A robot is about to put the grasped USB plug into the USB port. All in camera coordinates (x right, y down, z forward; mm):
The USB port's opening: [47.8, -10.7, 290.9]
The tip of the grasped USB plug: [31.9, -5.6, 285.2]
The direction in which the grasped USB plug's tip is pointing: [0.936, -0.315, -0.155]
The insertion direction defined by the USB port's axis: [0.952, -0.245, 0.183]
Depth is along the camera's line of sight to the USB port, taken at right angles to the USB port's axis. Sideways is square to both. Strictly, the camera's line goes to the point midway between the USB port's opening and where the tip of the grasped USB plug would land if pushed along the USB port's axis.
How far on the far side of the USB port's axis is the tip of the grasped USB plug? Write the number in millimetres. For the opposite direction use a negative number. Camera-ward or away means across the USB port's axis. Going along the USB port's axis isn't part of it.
-2.6
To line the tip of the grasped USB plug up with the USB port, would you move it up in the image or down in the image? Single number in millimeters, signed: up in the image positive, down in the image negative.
+1.0
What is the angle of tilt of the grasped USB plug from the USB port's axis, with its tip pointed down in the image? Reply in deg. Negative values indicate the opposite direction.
-4
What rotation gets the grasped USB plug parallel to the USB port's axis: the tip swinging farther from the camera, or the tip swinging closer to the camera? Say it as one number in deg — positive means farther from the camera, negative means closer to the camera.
+19
